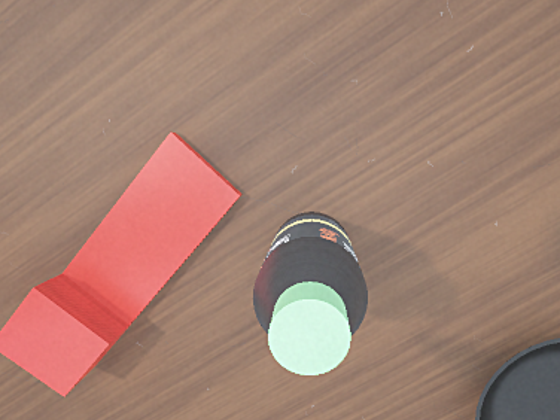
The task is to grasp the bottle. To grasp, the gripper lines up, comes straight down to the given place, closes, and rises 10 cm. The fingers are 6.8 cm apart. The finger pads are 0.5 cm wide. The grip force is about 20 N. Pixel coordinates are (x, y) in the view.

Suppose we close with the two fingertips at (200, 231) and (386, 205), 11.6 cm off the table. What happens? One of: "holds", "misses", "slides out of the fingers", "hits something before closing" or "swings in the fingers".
misses
